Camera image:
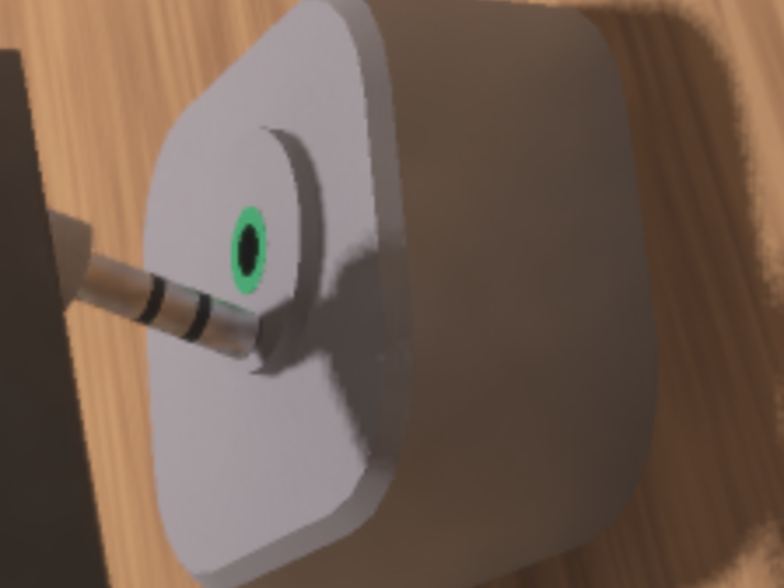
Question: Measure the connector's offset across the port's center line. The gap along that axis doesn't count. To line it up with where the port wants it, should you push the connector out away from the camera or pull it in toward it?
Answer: Push out
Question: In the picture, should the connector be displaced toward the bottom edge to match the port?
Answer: No
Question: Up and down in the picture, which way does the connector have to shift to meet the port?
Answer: Up
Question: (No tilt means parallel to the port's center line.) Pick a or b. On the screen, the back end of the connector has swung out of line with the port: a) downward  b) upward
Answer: b
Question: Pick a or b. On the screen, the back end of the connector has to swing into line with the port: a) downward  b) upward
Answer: a
